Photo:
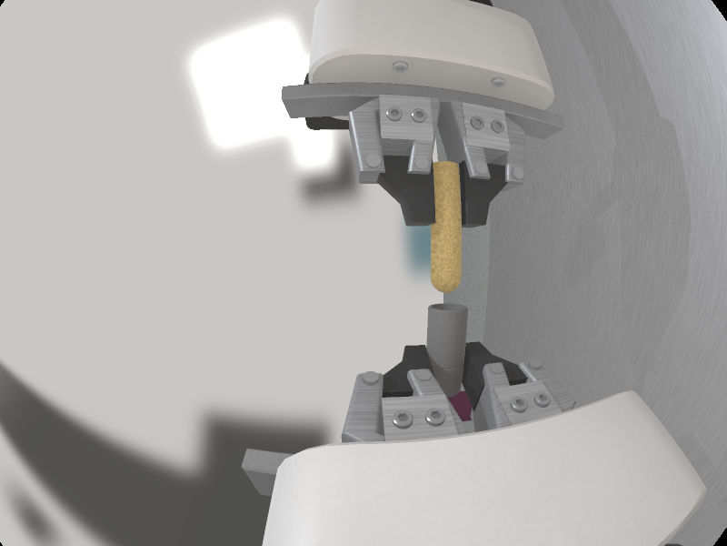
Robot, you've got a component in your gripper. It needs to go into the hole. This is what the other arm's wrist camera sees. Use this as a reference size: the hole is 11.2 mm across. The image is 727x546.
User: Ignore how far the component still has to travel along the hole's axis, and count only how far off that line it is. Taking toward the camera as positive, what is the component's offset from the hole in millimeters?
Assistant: -2.8 mm

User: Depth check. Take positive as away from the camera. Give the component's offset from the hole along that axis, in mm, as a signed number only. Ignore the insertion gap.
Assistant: +2.8

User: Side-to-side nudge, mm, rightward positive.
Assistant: 1.1 mm
